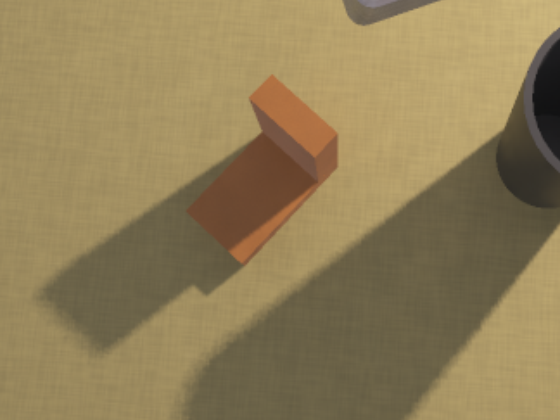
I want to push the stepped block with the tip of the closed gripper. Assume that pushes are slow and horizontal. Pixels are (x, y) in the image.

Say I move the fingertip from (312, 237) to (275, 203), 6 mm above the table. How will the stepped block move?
It slides, and turns clockwise by about 20° (seen from above).
